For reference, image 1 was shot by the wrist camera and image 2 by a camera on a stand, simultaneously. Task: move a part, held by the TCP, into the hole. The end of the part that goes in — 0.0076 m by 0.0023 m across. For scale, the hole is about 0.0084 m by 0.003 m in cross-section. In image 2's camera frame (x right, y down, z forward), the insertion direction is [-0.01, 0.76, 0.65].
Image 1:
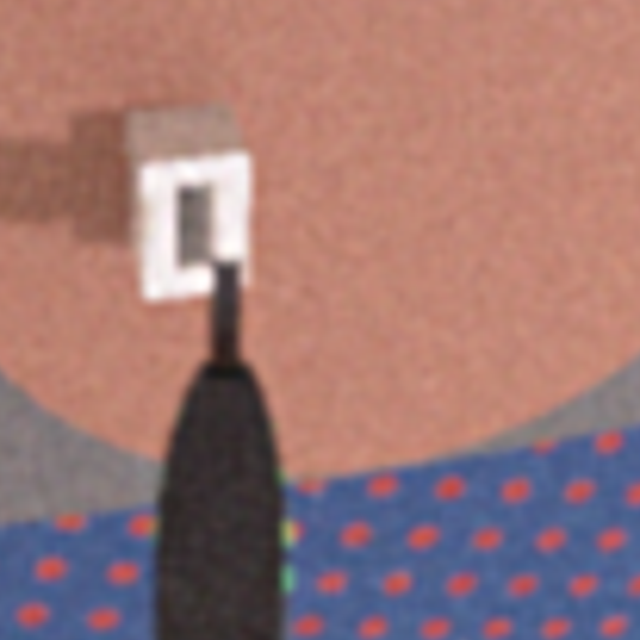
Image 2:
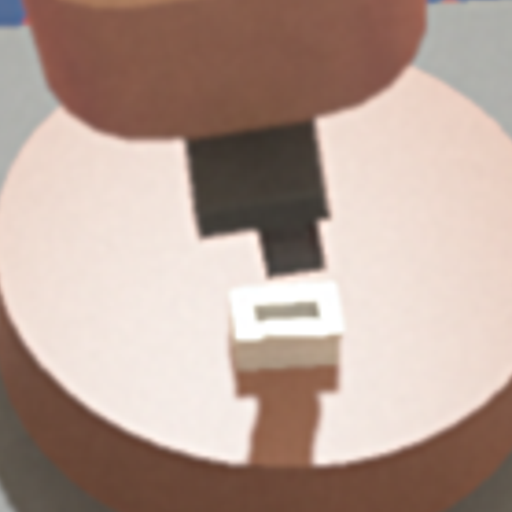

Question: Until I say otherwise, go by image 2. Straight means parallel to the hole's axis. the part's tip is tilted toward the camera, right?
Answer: no

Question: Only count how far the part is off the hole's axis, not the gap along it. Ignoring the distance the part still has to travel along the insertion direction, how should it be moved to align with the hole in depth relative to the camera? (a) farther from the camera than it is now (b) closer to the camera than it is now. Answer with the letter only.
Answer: b

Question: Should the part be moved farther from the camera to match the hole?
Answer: No
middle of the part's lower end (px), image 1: [227, 301]
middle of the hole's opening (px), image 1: [195, 228]
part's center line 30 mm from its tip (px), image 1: [221, 583]
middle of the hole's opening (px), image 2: [286, 310]
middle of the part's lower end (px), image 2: [295, 267]
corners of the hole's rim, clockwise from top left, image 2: [251, 303], [318, 299], [321, 318], [254, 322]
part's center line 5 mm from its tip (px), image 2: [292, 248]
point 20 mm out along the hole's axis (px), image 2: [293, 203]
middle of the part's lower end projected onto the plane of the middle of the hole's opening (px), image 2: [293, 304]
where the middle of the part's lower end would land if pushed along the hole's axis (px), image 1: [208, 237]

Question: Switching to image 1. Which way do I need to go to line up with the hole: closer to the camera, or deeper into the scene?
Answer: Closer to the camera.

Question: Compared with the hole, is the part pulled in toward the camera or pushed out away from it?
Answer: Pushed out
